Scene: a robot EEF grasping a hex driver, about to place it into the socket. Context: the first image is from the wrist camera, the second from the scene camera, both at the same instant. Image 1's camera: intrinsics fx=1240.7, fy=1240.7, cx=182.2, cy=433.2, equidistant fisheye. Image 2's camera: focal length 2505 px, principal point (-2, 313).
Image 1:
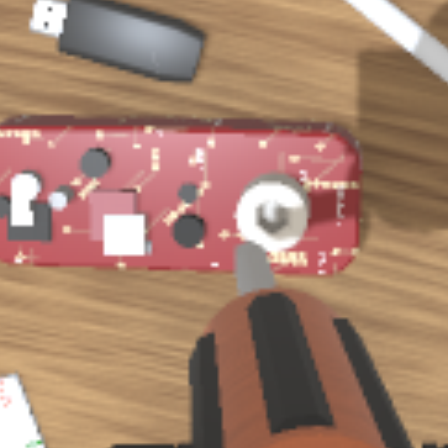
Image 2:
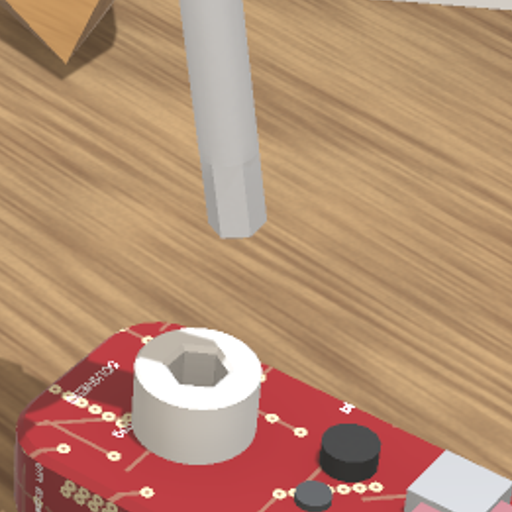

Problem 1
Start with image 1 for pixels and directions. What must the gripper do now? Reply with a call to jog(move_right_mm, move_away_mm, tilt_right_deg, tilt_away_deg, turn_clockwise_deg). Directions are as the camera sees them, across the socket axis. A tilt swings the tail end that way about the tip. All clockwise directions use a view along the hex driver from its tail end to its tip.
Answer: jog(2.0, -2.4, -7, 7, 0)
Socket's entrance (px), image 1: (271, 217)
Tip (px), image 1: (249, 255)
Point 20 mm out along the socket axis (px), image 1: (263, 247)
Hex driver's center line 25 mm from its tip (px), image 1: (257, 288)
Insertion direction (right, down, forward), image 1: [0.14, -0.43, 0.89]
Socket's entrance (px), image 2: (198, 365)
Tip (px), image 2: (238, 225)
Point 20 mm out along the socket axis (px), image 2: (209, 224)
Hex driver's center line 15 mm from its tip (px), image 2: (224, 110)
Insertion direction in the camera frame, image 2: [-0.01, 0.78, 0.62]
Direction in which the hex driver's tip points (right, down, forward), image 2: [0.16, 0.79, 0.60]
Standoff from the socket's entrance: 20.1 mm
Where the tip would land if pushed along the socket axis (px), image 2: (225, 366)
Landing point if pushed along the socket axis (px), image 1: (258, 225)
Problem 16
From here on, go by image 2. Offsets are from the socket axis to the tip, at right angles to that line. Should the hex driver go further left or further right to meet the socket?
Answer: left
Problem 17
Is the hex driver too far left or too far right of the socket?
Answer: right
